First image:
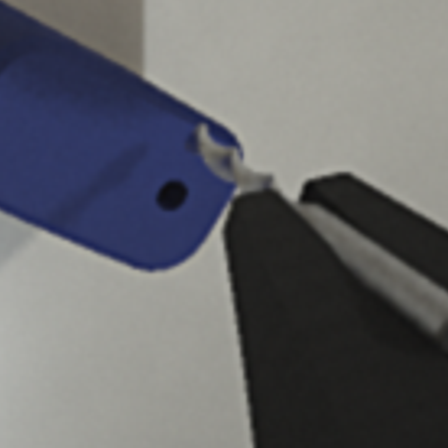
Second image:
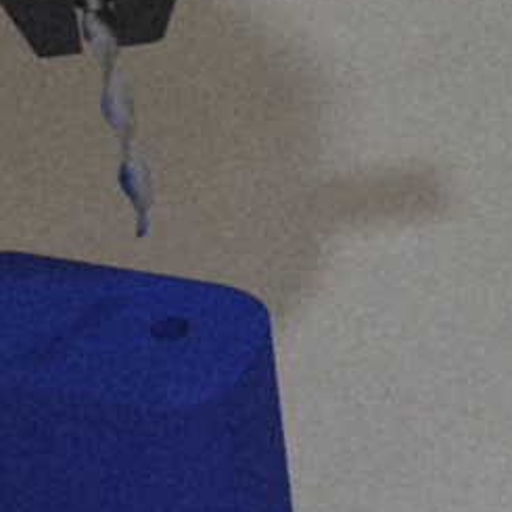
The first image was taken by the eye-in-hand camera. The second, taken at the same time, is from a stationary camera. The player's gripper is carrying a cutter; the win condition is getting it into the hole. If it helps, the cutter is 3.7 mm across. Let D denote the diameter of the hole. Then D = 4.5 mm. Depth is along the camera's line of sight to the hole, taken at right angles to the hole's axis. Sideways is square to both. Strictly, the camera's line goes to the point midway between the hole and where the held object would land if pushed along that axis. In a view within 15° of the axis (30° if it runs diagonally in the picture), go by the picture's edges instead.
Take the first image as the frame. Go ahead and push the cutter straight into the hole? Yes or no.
No. Swing the cutter's rear end 2 deg toward the top of the picture and 3 deg to the far side, pivoting on its leading end. Shift the cutter 7.6 mm toward the bottom of the picture and 7.1 mm to the far side. Then push it straight in.
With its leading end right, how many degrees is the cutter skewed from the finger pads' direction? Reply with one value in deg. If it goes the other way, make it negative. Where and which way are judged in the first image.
+3
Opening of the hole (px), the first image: [172, 195]
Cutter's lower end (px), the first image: [195, 137]
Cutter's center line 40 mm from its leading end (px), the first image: [373, 271]
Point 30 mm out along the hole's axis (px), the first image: [287, 291]
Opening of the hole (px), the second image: [169, 328]
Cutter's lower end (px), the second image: [146, 227]
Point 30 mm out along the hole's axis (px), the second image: [132, 94]
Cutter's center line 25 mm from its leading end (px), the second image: [101, 34]
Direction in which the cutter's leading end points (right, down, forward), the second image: [0.10, 0.80, 0.60]
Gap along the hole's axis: 6.9 mm
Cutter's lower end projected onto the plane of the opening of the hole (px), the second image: [154, 277]
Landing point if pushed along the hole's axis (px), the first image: [172, 121]
